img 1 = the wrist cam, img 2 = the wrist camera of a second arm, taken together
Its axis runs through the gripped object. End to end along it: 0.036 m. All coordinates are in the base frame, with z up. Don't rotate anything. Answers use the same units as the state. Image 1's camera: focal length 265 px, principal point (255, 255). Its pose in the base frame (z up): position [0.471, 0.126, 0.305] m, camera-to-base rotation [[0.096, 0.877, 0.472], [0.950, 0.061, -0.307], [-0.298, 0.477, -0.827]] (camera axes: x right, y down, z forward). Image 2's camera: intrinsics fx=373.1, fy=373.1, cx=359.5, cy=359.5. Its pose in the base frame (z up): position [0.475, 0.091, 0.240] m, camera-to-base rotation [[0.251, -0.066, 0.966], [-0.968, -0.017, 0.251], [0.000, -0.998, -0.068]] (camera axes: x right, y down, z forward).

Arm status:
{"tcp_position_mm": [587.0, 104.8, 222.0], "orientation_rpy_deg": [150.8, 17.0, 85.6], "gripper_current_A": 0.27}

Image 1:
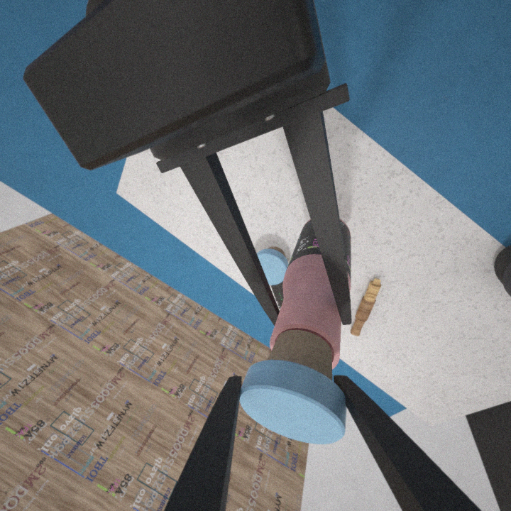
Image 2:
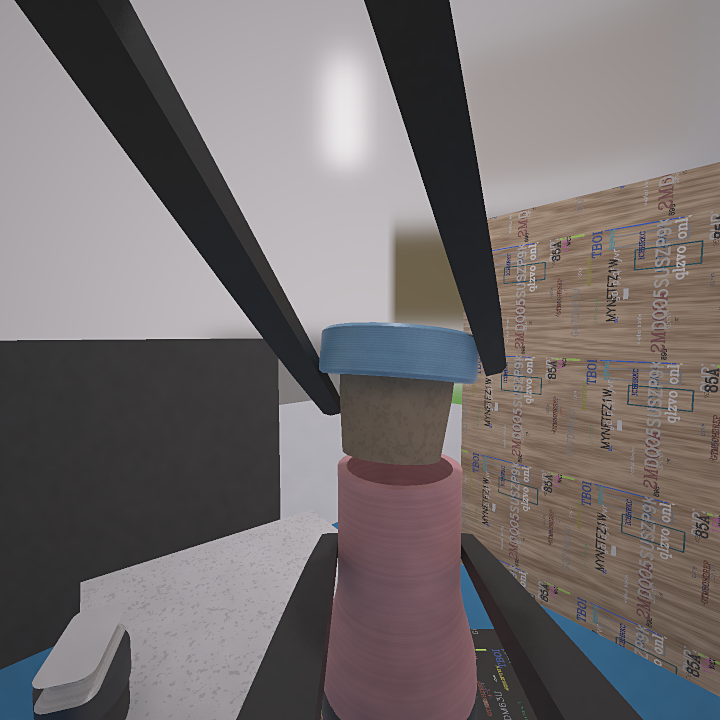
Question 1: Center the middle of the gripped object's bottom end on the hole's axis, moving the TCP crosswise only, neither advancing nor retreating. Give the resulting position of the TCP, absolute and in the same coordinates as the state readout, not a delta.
[596.5, 103.7, 222.0]
